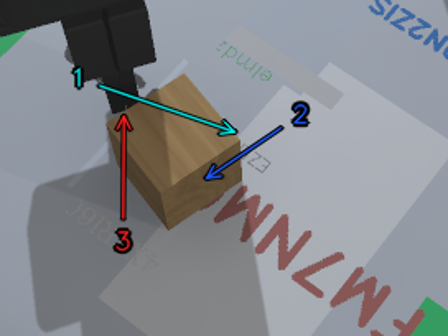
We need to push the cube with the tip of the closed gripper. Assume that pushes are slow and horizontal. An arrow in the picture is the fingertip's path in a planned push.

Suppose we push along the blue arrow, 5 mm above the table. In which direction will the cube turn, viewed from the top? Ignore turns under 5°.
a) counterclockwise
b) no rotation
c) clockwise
c
